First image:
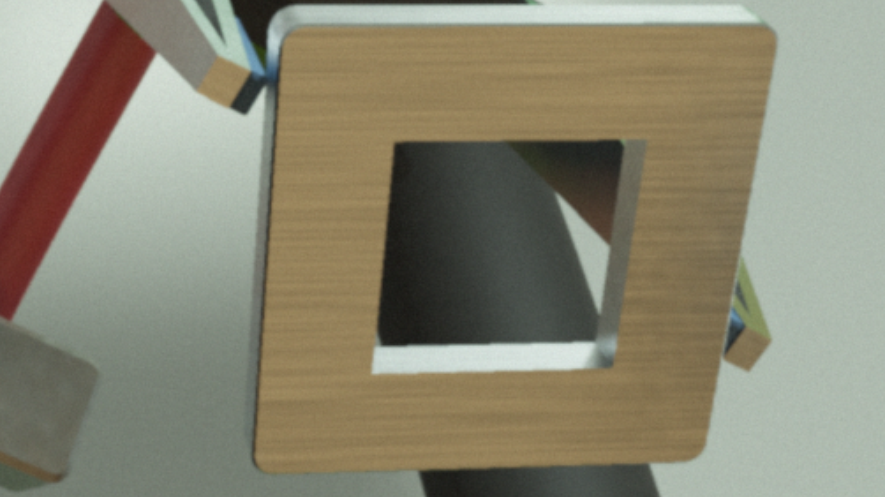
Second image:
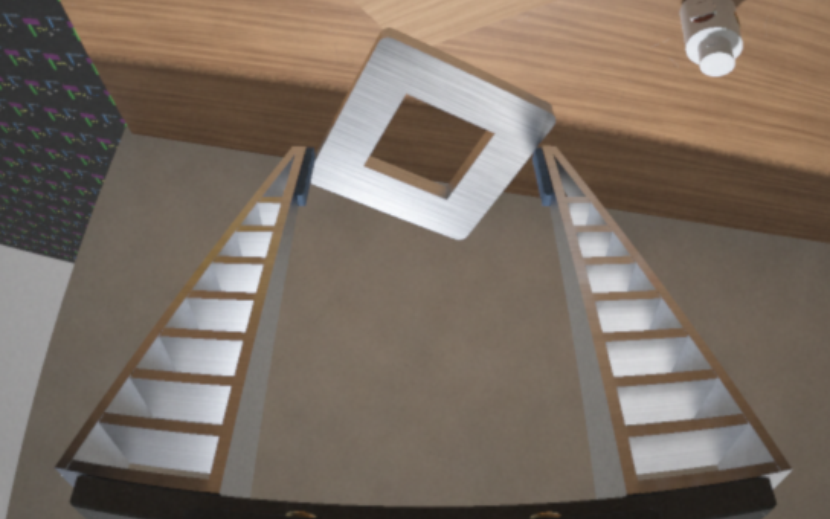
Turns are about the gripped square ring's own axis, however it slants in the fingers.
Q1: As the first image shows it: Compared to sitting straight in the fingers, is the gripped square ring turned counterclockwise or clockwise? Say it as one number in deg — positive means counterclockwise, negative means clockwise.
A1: +28
